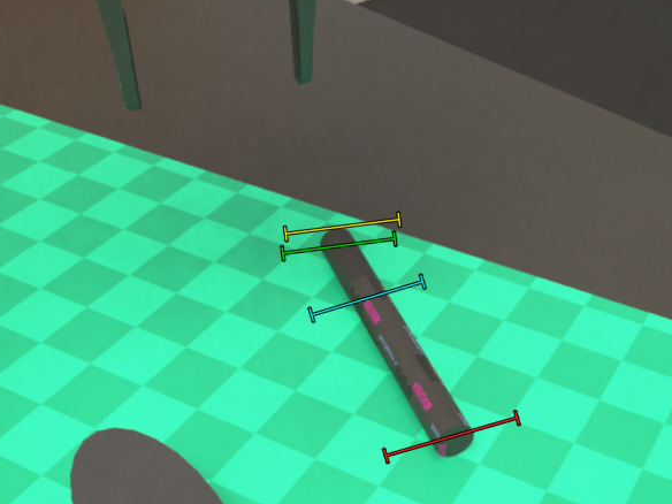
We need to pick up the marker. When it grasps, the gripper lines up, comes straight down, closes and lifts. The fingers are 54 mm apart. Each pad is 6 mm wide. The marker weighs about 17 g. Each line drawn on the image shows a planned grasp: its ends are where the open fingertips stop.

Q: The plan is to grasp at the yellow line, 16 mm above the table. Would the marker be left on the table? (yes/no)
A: yes
